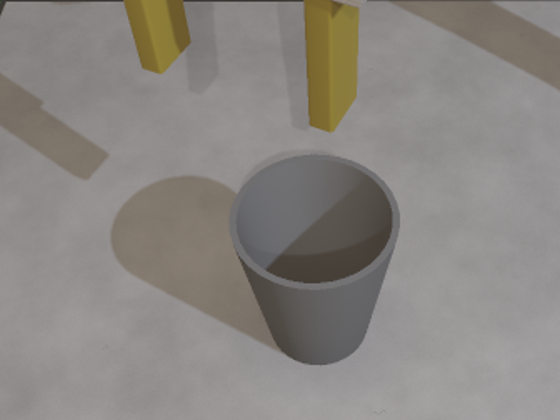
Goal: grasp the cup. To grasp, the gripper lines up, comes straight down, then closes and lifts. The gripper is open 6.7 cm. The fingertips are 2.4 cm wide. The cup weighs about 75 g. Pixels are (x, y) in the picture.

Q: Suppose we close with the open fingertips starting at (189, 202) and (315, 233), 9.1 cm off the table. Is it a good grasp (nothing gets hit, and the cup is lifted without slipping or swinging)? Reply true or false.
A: true
